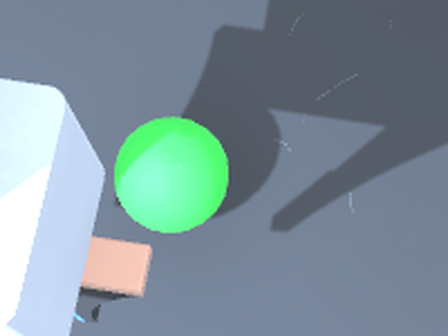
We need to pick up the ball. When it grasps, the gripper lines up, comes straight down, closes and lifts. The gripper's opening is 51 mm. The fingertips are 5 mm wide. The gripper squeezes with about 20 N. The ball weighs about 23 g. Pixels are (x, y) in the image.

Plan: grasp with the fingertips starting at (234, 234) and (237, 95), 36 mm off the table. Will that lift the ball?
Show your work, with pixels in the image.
Way in: clear.
Between the pads: nothing. They close 7 mm to the side of it.
Answer: No
